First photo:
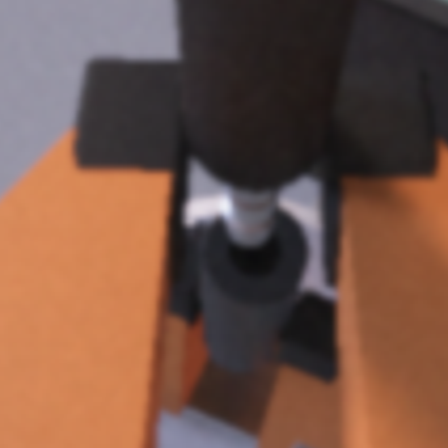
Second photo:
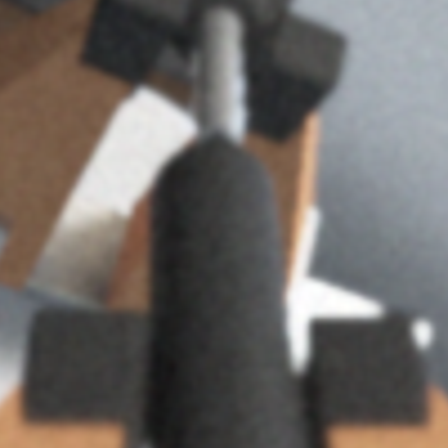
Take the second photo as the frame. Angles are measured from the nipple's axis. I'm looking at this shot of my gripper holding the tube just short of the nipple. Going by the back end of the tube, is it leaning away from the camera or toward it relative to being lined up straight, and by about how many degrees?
Toward the camera, 2°
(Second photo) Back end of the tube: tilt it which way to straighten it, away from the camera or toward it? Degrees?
Away from the camera, 2°
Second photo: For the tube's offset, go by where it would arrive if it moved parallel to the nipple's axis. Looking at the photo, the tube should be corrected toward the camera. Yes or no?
No
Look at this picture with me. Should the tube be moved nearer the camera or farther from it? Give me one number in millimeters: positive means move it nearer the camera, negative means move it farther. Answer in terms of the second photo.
-0.6 mm
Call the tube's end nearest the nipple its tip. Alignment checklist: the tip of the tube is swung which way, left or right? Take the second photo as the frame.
left
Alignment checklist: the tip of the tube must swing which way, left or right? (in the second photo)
right
